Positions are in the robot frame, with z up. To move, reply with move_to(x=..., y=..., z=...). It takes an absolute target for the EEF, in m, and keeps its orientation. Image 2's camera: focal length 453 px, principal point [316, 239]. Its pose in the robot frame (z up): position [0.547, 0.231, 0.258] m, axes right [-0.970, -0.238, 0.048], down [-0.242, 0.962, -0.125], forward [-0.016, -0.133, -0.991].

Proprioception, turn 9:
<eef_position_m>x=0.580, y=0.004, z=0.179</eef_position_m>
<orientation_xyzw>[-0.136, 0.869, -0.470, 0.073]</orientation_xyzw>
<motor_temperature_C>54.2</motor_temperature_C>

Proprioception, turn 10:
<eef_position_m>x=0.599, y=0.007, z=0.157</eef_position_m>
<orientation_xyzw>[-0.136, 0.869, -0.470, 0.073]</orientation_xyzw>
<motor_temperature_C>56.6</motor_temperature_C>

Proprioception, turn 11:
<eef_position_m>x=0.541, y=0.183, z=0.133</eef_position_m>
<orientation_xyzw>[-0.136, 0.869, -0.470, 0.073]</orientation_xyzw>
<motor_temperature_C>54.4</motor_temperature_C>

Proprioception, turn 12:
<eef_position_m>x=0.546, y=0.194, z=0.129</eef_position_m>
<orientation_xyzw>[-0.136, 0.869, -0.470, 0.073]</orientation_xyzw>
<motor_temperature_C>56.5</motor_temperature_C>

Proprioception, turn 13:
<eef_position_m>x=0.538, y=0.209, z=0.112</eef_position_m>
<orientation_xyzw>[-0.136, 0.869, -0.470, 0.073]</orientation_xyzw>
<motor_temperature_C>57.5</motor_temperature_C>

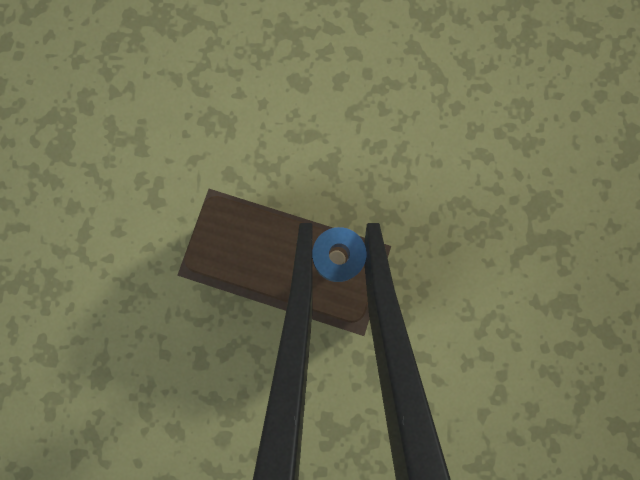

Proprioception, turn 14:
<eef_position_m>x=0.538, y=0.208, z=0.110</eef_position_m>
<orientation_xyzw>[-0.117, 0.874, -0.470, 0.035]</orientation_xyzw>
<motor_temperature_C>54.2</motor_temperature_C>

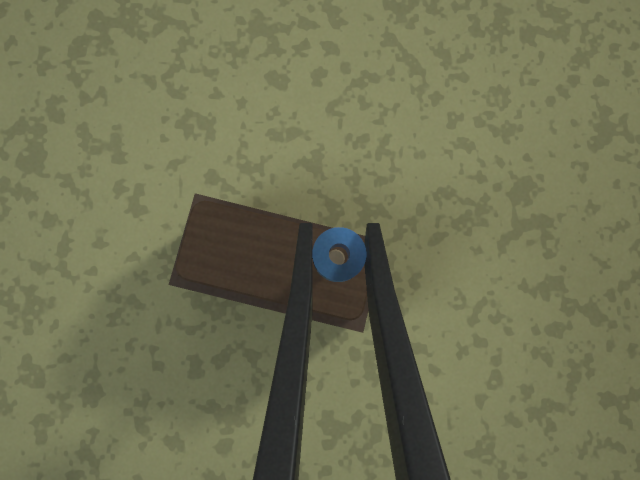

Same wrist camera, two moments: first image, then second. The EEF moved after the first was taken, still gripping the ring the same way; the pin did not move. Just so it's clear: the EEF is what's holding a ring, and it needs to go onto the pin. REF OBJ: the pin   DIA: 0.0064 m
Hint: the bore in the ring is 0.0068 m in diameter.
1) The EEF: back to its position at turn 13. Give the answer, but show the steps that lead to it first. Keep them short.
Now at x=0.538, y=0.208, z=0.110
Move by x=0.000, y=0.001, z=0.002
x: 0.538 + 0.000 = 0.538
y: 0.208 + 0.001 = 0.209
z: 0.110 + 0.002 = 0.112
Answer: move_to(x=0.538, y=0.209, z=0.112)
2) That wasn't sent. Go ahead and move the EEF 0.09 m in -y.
move_to(x=0.538, y=0.118, z=0.110)
